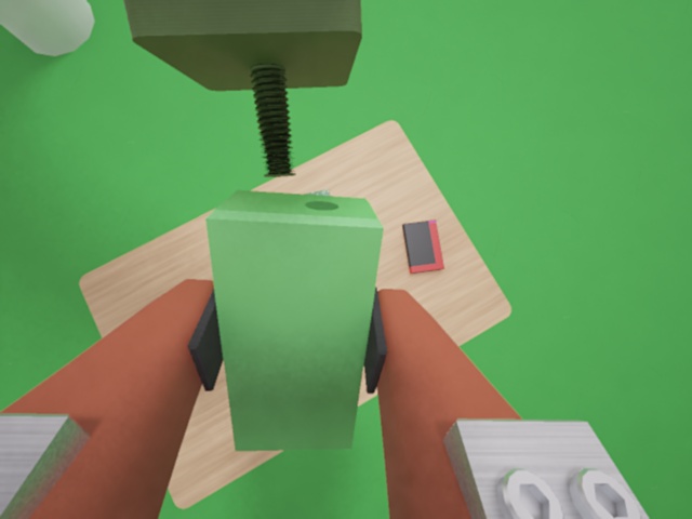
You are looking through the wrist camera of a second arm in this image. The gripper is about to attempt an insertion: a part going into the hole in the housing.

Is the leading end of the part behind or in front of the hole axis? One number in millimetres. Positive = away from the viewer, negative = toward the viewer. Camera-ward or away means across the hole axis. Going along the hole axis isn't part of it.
-1
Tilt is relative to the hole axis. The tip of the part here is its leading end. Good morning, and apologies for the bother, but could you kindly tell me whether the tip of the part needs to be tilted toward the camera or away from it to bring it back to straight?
Away
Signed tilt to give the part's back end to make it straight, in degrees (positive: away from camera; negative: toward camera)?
-8°
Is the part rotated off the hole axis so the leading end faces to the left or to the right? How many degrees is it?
right, 7 deg
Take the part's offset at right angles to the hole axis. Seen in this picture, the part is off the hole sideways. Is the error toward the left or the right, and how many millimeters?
Toward the left, 8 mm
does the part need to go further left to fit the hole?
no
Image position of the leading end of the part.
(280,176)
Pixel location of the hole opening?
(321,205)
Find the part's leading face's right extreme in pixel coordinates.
(296,175)
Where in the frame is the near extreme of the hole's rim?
(322,210)
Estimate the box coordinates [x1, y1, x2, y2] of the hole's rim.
[304, 201, 338, 210]
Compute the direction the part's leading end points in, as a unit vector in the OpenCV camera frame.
[0.05, 0.95, 0.32]
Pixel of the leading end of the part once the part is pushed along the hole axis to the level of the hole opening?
(280,205)
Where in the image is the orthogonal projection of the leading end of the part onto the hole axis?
(323,177)
